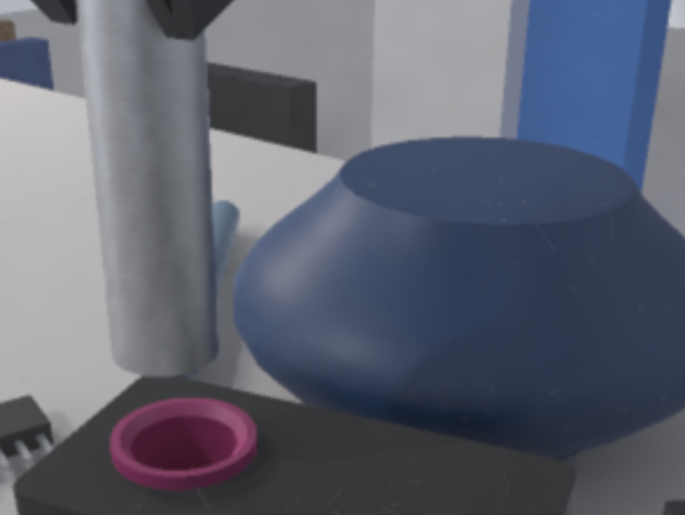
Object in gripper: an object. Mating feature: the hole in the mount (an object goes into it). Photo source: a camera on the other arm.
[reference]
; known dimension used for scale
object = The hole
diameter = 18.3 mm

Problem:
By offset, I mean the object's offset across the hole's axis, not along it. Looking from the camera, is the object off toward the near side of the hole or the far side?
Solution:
Near side
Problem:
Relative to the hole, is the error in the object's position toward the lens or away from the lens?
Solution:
Toward the lens
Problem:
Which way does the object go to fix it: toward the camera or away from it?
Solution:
Away from the camera, 1.7 mm.
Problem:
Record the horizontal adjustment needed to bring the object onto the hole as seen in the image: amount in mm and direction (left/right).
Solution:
1.9 mm right
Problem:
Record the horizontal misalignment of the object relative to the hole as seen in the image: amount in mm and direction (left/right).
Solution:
1.9 mm left
